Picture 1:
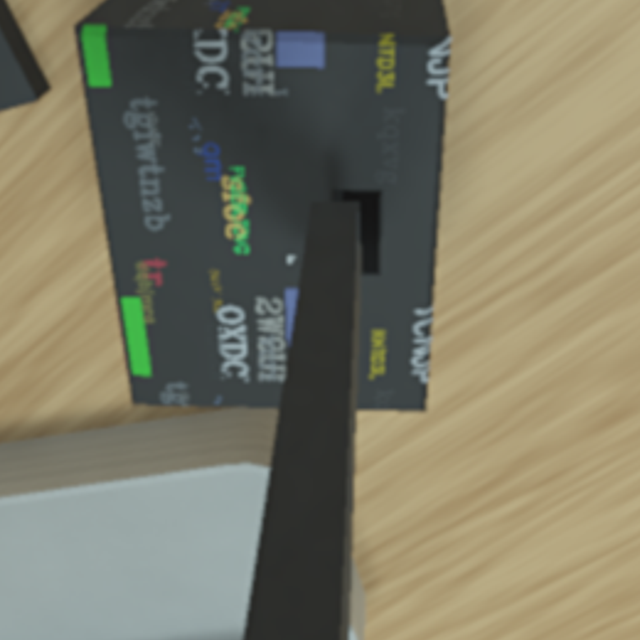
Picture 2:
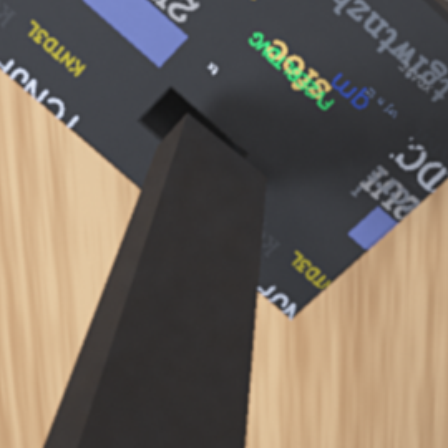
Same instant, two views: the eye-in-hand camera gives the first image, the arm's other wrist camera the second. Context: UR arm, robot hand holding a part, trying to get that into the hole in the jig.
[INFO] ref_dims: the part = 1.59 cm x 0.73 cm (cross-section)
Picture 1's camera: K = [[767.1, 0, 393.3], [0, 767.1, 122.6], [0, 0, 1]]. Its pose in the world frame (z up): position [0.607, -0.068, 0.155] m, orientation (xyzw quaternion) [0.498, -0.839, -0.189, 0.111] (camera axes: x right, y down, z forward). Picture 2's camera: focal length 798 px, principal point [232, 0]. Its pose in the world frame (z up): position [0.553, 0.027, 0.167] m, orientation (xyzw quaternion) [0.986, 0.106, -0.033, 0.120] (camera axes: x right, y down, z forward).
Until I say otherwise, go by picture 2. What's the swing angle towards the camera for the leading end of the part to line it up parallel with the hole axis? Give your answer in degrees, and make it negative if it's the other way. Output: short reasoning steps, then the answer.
Leading end at [212, 161]
50 mm back along its center line: [156, 411]
If it were straight, that would be at [149, 392]
The difference has a component of 16.4 px further from the camera
At about 9.1 px/mm, that's 16.4 / 9.1 = 1.8 mm
Its rear end leans asin(1.8 / 50) = 2° that way, so its leading end points nearer to the camera
So: -2
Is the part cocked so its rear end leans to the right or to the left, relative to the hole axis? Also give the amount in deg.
right, 1 degree
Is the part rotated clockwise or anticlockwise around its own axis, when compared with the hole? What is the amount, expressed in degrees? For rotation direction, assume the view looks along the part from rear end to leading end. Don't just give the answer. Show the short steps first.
Across its leading end, its midline runs from [172, 129] to [251, 193]
Matched to the hole, that would run from [173, 128] to [250, 194]
So it's rolled about 2° anticlockwise
So: anticlockwise, 2 degrees
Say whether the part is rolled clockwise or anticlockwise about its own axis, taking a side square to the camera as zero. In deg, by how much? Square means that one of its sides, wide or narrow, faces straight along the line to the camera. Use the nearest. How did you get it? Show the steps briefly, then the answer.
Across its leading end, its midline runs from [172, 129] to [251, 193]
Square to the camera, that would run from [161, 150] to [262, 173]
So it's rolled about 28° clockwise
So: clockwise, 28 degrees
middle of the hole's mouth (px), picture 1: [356, 233]
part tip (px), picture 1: [336, 246]
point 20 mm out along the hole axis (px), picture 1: [350, 310]
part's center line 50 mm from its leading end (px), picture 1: [312, 525]
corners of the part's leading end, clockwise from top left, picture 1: [311, 202], [359, 201], [360, 288], [315, 288]
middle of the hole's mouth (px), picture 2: [192, 137]
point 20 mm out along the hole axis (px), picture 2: [172, 194]
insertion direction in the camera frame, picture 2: [0.09, -0.23, 0.97]
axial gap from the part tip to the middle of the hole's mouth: 8.6 mm
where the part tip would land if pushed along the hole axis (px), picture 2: [218, 139]
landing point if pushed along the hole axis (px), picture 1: [340, 217]
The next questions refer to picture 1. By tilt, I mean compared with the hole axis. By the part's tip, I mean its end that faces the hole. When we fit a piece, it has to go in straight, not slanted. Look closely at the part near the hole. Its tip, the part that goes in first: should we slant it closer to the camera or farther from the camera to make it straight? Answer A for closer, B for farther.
A
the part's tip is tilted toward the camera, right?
no
